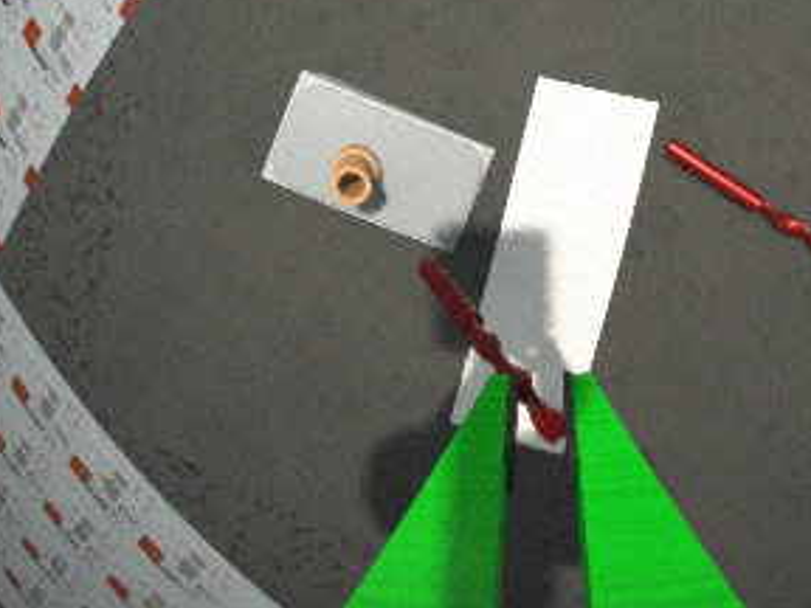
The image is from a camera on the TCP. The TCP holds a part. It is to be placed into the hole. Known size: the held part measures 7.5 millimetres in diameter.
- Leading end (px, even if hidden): (428, 266)
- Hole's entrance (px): (351, 186)
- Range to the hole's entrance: 22.0 cm
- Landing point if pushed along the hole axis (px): (427, 264)
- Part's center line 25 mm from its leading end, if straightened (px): (432, 293)
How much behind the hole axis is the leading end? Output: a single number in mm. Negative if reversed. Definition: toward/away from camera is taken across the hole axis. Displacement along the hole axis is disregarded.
+26
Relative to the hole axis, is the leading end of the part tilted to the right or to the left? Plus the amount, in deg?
14° left
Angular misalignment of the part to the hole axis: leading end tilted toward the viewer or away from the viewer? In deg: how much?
5° toward
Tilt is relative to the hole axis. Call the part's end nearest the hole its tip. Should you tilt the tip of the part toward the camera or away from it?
away
